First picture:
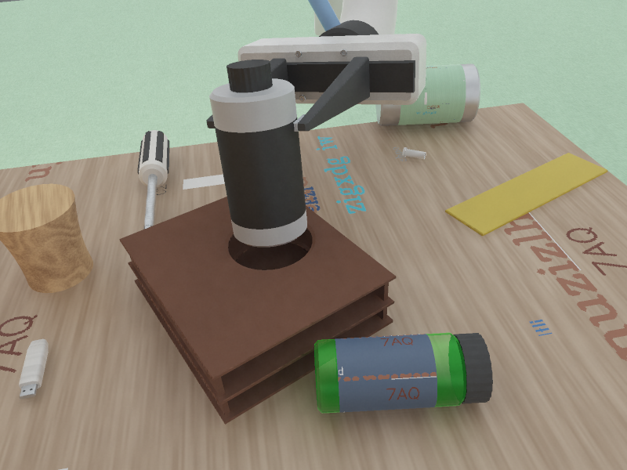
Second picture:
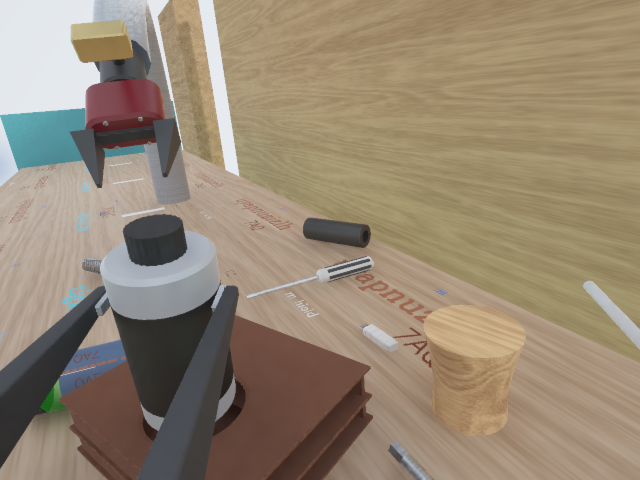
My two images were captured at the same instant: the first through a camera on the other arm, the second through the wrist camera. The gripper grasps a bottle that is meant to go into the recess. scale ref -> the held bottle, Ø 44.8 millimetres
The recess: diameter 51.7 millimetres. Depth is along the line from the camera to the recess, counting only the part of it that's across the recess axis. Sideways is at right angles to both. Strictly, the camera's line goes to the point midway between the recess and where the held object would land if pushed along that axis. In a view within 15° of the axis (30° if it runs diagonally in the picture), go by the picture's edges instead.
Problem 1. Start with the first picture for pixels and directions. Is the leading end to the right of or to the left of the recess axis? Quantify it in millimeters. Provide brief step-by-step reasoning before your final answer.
Leading end at (270, 230), recess at (270, 240)
Gap along the axis ≈ 6.2 mm
Pushed straight in, it lands at (271, 238)
Its miss has a component of 2.1 px right
Scale that way ≈ 1.64 px/mm
Offset = 2.1 / 1.64 = 1.3 mm
Answer: right, 1.3 mm
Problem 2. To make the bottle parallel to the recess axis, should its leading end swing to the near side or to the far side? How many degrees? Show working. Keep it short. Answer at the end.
Leading end at (270, 230)
50 mm back along its center line: (260, 151)
If it were straight, that would be at (261, 157)
The difference has a component of 6.8 px to the far side
At about 0.88 px/mm, that's 6.8 / 0.88 = 7.7 mm
Its tail end leans asin(7.7 / 50) = 9° that way, so its leading end points to the near side
Answer: far side, 9 degrees
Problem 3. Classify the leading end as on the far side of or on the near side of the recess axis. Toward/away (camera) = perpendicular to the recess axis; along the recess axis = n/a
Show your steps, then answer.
The first picture: leading end at (270, 230), recess at (270, 240)
The second picture: leading end at (191, 398), recess at (195, 404)
Let g be the gap along the axis, d the offset away from the first picture's camera, and s the offset to the right in the first picture
s ≈ 1.3 mm
In the first picture it looks 6.2 mm out along the axis: 0.79 g + 0.62 d = 6.2
In the second picture it looks 3.5 mm out along the axis: 0.79 g - 0.62 d - 0.02 s = 3.5
Solving: g = 6.2 mm, d = 2.2 mm
Answer: far side
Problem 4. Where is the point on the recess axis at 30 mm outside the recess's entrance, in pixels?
(264, 199)
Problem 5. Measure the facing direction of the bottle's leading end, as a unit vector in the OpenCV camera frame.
[0.08, 0.87, 0.49]
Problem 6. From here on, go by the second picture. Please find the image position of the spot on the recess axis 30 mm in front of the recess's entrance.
(184, 355)
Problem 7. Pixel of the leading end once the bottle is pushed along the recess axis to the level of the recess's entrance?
(193, 407)
